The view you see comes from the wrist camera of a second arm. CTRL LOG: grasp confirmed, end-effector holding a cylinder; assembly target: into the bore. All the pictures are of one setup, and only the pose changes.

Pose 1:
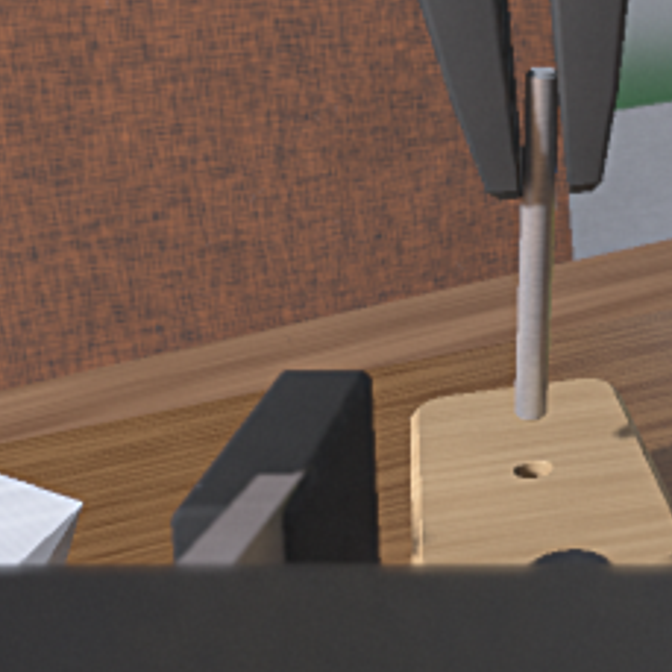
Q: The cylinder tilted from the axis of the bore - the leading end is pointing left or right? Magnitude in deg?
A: Left, 6°
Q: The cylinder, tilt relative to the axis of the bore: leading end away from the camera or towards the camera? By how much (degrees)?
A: Away, 7°
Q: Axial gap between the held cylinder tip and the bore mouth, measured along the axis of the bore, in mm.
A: 11 mm

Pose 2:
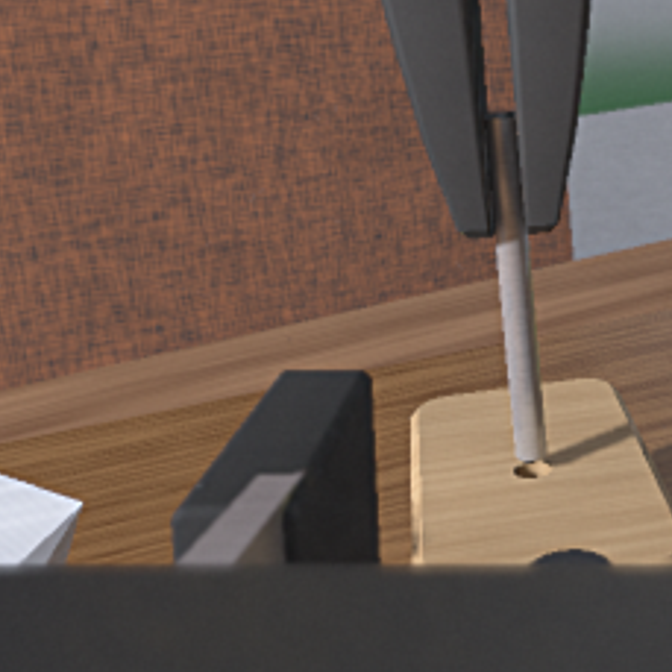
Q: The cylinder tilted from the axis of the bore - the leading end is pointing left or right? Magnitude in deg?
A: 0°
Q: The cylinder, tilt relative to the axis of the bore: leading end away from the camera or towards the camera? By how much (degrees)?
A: 0°
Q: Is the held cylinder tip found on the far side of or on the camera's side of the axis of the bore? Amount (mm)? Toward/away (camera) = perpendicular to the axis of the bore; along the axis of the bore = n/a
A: 0 mm
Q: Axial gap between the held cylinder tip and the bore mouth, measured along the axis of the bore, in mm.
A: 2 mm

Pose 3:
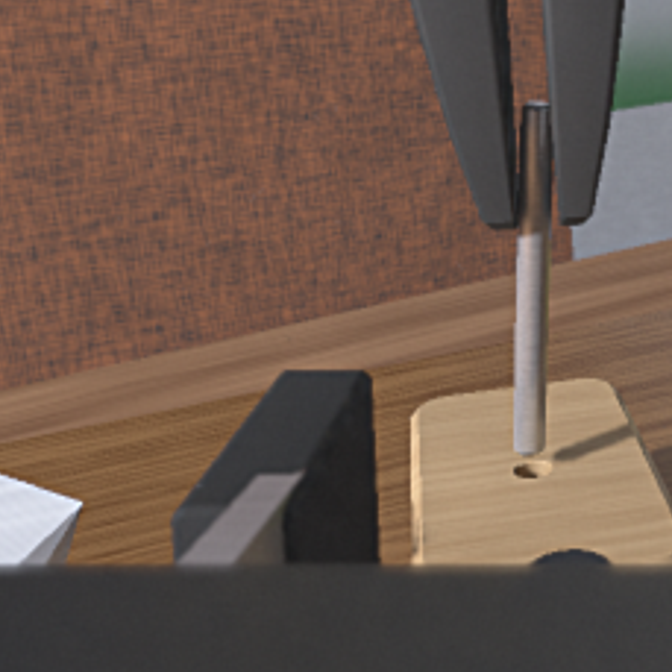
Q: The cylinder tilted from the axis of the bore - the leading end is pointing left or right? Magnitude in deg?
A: Left, 6°
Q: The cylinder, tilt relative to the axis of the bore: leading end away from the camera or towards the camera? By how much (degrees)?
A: Away, 1°
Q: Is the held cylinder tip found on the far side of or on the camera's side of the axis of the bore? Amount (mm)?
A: 0 mm
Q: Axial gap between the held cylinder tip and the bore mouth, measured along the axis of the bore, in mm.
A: 4 mm

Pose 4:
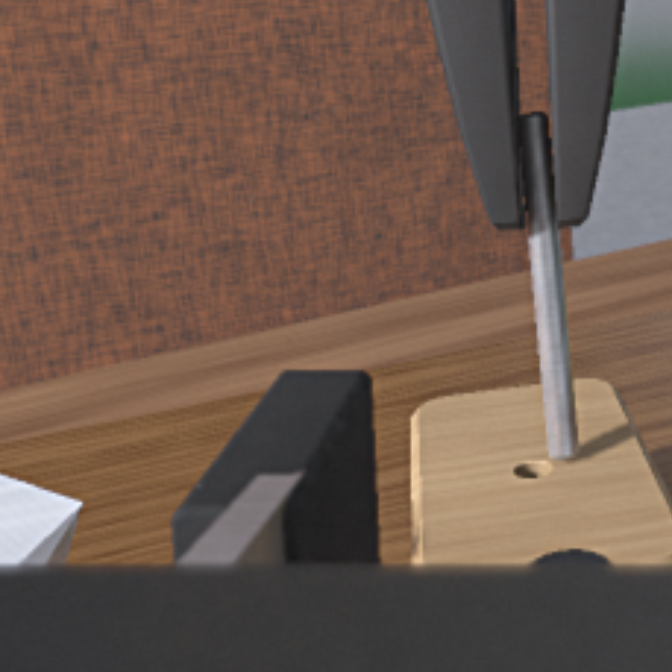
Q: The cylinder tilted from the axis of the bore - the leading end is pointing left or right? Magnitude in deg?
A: 0°
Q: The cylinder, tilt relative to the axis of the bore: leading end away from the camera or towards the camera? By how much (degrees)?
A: Towards, 11°
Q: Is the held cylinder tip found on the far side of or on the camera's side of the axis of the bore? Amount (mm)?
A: Far side, 2 mm
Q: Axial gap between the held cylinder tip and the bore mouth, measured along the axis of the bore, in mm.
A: 1 mm

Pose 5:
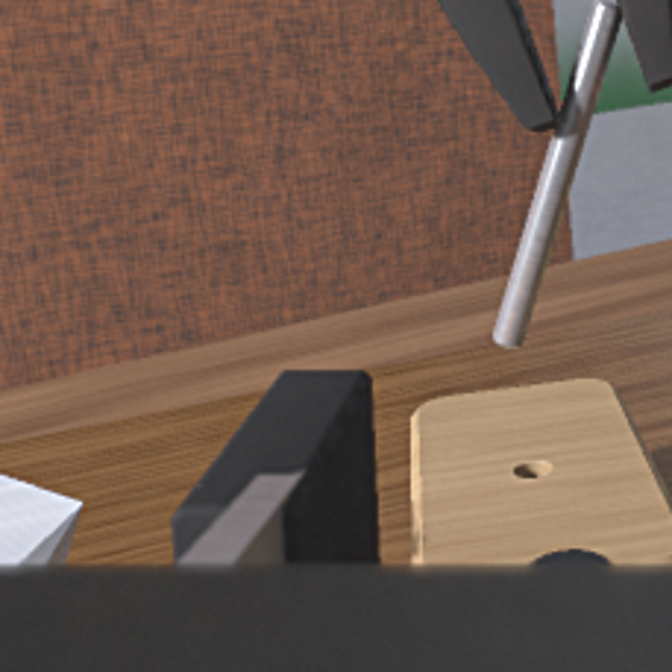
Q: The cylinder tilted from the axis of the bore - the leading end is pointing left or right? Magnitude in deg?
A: Left, 21°
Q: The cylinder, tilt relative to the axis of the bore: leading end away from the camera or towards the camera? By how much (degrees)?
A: Towards, 1°
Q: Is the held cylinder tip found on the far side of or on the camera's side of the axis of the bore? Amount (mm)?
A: Far side, 3 mm
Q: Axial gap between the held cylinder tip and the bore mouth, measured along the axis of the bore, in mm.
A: 24 mm

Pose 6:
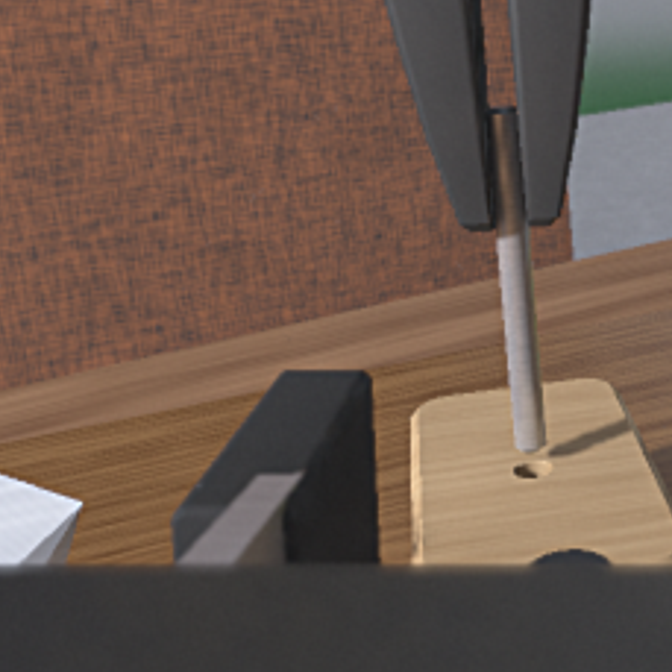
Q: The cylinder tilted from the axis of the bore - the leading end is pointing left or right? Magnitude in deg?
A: 0°
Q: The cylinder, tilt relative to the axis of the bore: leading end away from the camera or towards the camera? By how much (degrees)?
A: Away, 2°
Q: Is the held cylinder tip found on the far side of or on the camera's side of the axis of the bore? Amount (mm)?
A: Far side, 3 mm
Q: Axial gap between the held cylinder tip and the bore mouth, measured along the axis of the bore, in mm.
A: 3 mm

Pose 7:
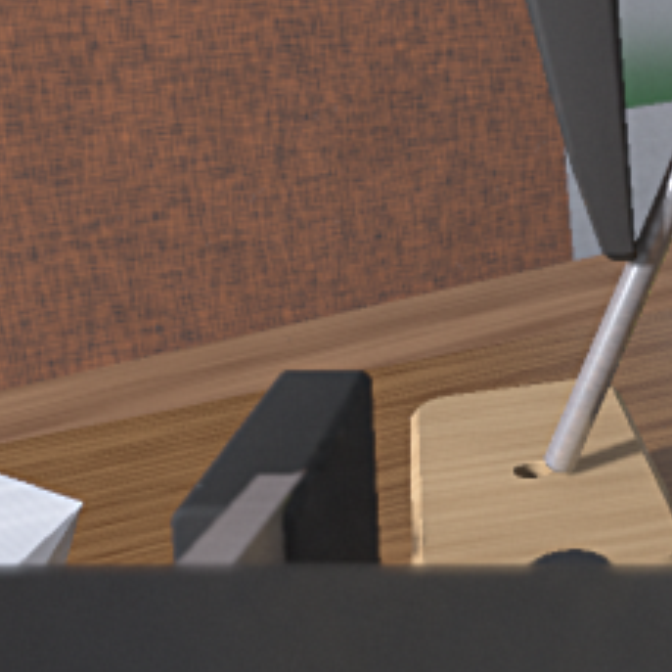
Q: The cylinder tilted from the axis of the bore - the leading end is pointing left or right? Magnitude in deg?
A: Left, 27°
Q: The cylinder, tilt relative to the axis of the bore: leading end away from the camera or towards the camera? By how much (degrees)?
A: 0°
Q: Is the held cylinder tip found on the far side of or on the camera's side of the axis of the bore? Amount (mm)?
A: Camera's side, 3 mm
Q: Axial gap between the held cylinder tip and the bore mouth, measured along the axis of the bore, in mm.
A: 1 mm
